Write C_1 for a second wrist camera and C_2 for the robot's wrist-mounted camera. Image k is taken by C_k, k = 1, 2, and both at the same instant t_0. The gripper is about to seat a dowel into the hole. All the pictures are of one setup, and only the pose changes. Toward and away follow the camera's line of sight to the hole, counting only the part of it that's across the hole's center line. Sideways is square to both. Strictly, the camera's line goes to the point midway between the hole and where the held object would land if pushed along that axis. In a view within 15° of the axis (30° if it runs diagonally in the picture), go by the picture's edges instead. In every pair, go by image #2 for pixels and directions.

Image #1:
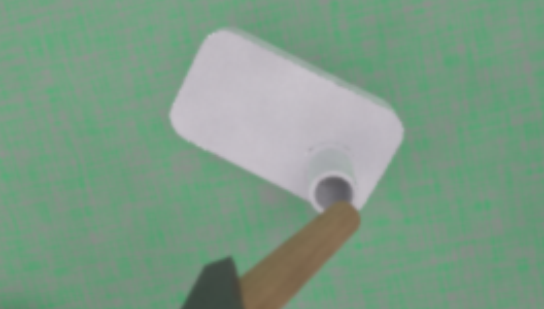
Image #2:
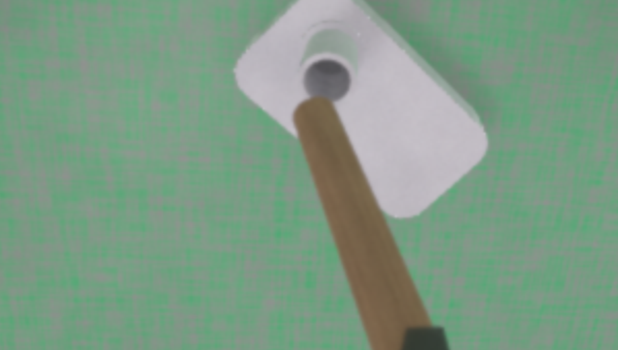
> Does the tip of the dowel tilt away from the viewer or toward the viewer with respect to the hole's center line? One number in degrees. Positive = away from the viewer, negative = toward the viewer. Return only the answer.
-11

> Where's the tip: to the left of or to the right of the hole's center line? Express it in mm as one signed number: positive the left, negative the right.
1.7

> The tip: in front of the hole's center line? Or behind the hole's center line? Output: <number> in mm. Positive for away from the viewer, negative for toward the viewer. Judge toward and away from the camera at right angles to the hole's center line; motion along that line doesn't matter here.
0.8

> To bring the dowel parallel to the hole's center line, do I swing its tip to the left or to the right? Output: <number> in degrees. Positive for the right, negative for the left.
20

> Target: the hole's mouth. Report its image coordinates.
(327, 81)

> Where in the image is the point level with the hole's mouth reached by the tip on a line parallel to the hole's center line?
(320, 83)

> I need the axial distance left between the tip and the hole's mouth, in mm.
20.1 mm

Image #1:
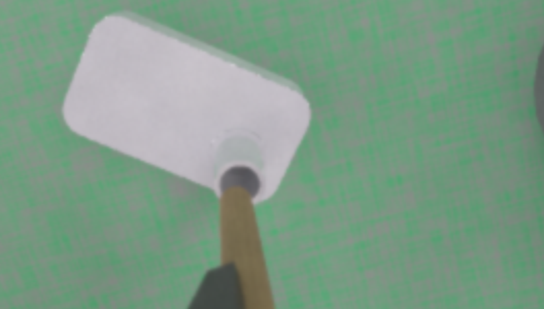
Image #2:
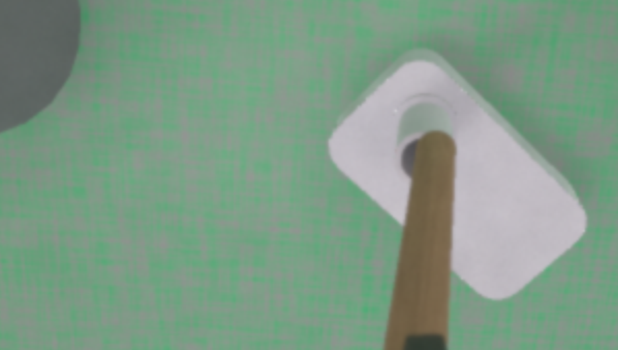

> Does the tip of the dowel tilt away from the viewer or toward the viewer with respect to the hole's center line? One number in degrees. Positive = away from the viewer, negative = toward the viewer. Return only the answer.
-8

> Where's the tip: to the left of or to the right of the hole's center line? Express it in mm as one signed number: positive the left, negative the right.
-3.1

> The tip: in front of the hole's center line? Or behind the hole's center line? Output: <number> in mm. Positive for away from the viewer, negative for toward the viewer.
-4.2

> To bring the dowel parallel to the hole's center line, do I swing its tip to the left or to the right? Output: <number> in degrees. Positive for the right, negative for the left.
-4

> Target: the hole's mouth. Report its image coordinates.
(424, 160)

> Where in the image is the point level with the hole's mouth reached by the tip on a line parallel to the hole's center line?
(436, 145)

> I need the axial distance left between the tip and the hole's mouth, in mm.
1.9 mm

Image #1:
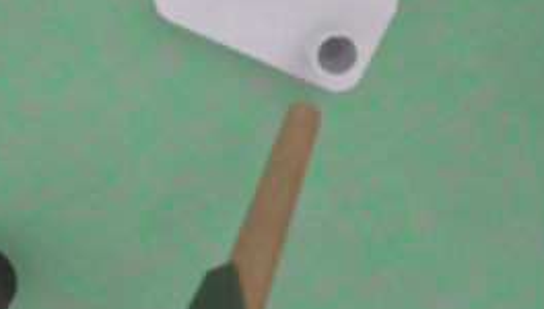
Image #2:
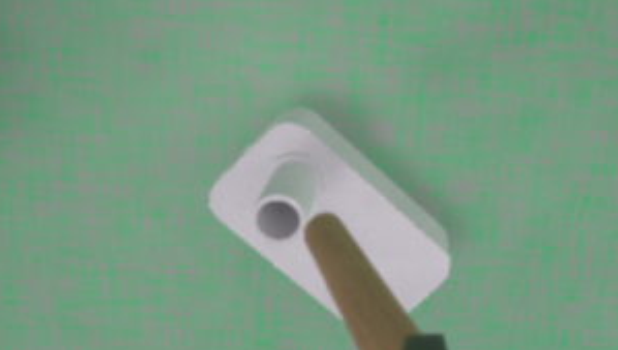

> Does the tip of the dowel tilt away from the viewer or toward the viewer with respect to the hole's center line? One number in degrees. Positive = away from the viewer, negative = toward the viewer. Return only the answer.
16

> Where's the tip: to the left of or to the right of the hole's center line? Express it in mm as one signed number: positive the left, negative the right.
-12.6

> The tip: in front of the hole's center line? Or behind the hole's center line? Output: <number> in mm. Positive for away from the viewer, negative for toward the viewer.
-13.8

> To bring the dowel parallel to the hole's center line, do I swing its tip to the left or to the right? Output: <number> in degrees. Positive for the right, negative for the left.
17

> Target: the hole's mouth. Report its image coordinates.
(278, 220)

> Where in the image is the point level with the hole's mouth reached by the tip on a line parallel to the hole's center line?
(335, 193)

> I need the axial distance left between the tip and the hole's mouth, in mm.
20.4 mm

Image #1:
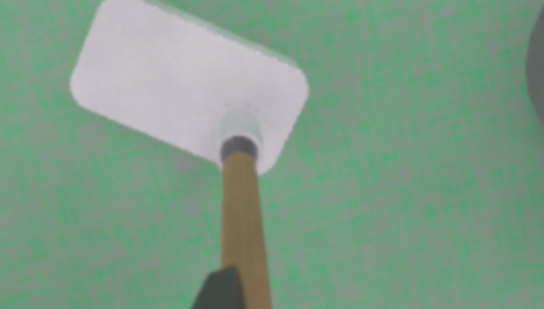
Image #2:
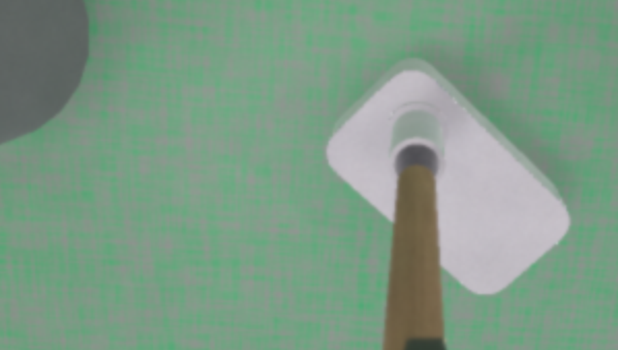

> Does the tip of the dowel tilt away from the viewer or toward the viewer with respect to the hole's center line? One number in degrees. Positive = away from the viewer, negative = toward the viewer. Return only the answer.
0

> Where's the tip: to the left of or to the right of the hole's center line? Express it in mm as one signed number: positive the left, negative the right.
0.0

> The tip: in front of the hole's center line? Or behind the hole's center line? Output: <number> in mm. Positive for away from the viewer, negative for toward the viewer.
0.0

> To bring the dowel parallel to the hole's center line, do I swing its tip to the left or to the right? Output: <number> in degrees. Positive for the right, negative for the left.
0

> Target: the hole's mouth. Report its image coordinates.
(416, 164)

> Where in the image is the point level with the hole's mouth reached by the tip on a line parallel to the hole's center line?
(416, 164)

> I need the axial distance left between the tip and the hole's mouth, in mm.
11.1 mm

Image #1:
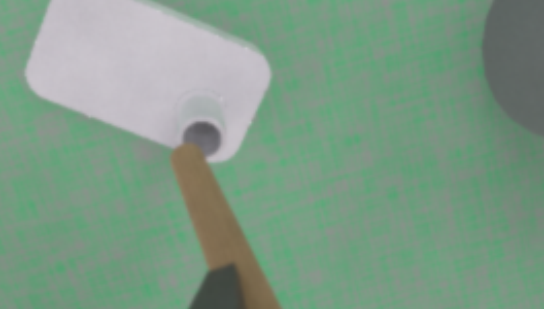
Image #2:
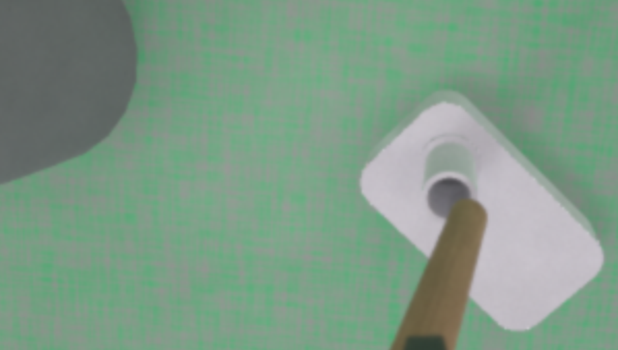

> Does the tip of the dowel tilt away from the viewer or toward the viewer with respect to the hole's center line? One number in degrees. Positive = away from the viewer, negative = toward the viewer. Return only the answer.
6

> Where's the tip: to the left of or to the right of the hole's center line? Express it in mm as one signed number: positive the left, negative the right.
-5.1

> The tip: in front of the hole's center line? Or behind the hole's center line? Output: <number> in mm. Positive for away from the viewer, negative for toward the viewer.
0.1

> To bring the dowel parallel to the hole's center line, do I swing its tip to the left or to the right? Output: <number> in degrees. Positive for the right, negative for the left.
-9

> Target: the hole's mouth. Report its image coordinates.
(449, 198)

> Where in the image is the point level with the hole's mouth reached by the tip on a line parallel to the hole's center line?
(467, 198)

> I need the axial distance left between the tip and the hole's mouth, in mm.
10.6 mm

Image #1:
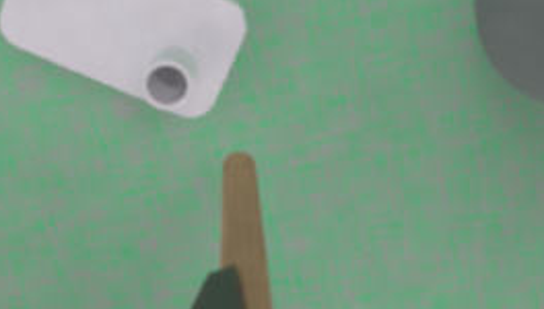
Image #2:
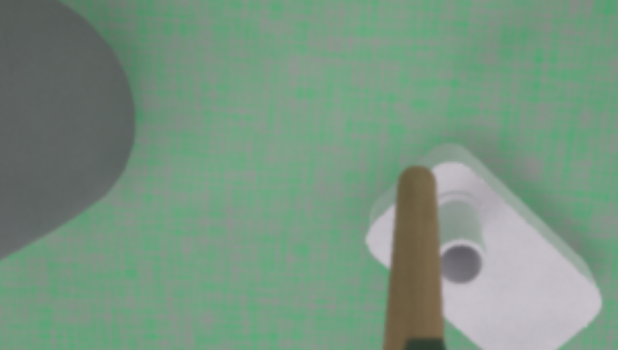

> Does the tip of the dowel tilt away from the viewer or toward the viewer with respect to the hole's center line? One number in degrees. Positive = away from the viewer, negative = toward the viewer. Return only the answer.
0

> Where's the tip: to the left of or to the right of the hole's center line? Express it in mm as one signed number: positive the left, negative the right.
10.6

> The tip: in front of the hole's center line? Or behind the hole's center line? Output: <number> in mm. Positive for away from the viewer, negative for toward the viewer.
-30.7

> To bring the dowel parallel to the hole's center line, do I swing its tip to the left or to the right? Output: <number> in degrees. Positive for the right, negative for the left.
0

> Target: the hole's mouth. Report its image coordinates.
(460, 264)

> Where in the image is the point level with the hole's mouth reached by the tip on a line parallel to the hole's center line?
(417, 168)

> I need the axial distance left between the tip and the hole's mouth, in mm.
8.9 mm
